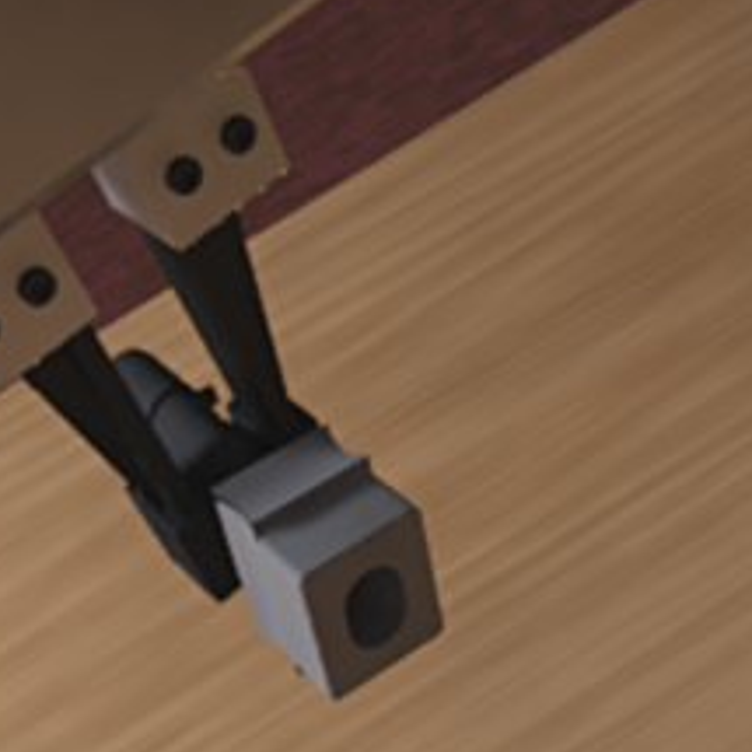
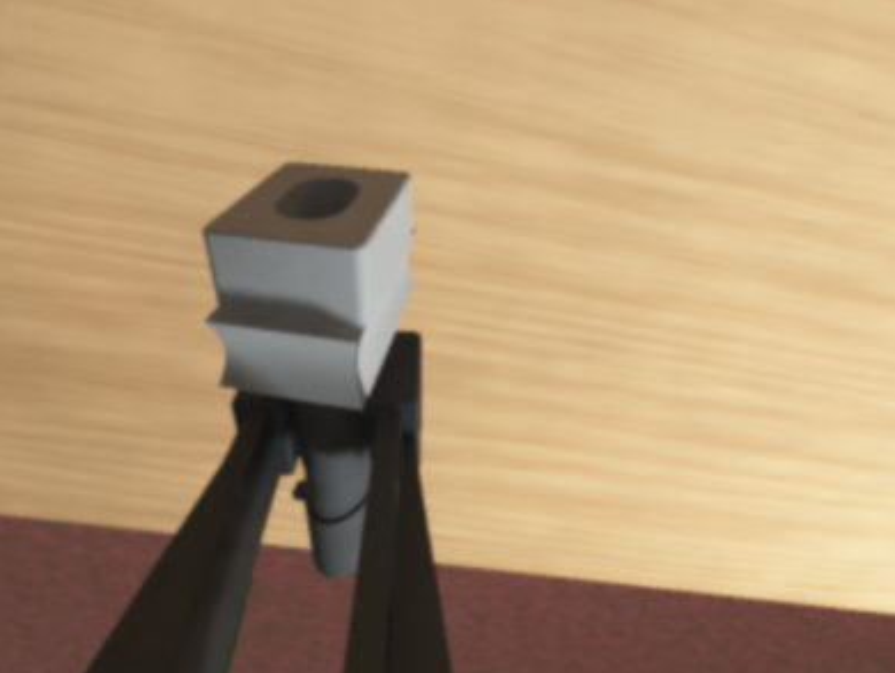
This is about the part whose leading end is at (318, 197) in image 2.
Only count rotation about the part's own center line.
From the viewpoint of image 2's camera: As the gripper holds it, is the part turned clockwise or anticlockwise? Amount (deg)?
11 degrees clockwise
